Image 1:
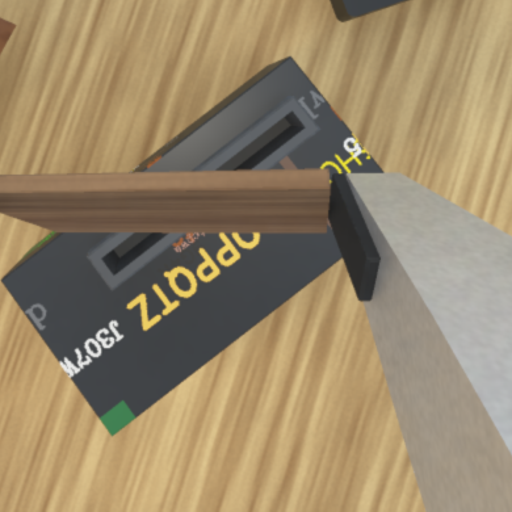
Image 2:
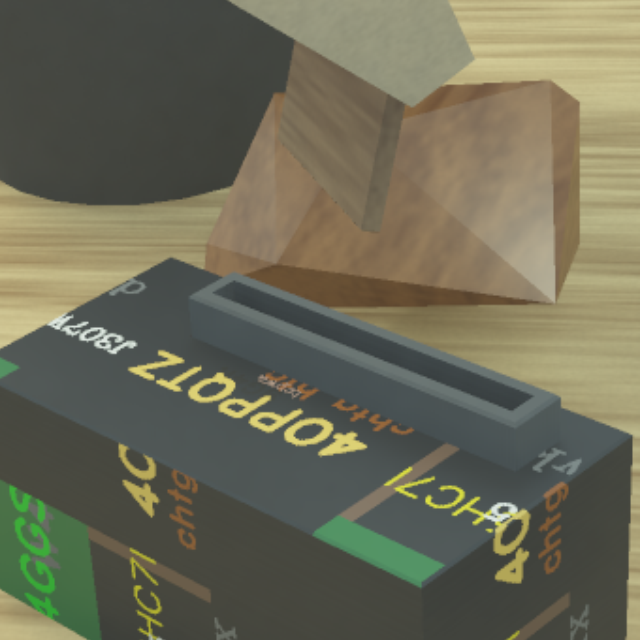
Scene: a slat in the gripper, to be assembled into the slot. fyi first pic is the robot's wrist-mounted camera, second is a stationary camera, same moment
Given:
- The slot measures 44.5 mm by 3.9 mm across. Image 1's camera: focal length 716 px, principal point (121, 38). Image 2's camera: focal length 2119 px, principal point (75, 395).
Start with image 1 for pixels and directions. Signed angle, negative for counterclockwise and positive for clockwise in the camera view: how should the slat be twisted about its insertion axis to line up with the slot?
-37°
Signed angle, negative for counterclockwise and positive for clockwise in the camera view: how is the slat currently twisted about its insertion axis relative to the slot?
37°
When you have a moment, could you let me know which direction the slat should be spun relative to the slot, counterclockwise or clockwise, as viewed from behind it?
Counterclockwise
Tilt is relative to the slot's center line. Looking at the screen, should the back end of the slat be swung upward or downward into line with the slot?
downward
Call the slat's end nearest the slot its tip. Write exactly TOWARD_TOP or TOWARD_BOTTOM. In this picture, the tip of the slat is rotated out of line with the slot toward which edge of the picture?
TOWARD_BOTTOM
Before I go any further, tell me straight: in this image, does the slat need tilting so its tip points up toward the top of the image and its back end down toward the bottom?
Yes
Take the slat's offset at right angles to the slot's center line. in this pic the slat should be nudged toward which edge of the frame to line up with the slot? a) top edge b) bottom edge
a
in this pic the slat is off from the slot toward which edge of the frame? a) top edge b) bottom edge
b
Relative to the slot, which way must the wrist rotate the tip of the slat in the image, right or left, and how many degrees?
Left, 11 degrees
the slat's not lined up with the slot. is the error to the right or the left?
to the left
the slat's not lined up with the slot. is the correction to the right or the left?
to the right
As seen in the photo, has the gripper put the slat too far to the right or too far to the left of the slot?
It has put it too far to the left.
